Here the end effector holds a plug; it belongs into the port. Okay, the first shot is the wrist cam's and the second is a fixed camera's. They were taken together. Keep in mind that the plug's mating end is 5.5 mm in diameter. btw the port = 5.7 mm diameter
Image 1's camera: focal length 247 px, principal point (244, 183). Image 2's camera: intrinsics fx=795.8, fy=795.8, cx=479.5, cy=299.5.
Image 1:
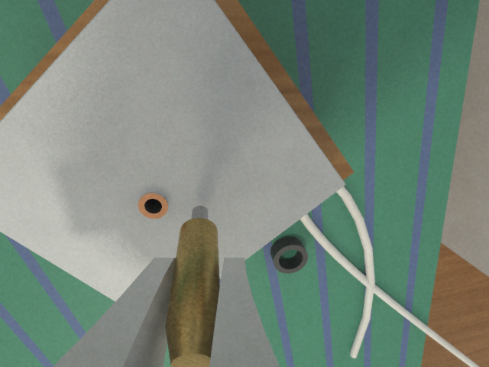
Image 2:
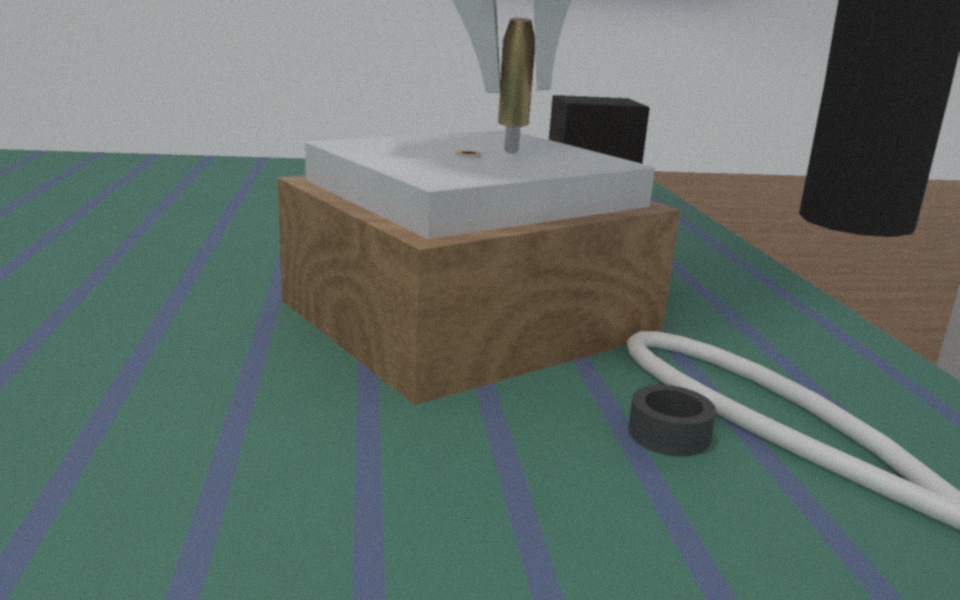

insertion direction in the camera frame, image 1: [-0.12, -0.39, 0.91]
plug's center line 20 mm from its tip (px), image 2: (515, 97)
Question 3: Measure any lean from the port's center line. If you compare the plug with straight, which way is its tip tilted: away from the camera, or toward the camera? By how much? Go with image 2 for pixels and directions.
Away from the camera, 8 degrees
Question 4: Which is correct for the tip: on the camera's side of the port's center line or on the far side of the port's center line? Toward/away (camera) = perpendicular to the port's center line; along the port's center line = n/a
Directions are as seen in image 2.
camera's side
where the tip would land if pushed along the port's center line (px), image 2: (511, 156)
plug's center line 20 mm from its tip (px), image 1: (197, 254)
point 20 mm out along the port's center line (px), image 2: (471, 97)
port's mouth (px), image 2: (468, 152)
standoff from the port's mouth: 2 mm
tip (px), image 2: (511, 152)
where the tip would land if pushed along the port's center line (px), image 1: (200, 208)
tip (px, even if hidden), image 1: (200, 210)
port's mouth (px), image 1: (153, 206)
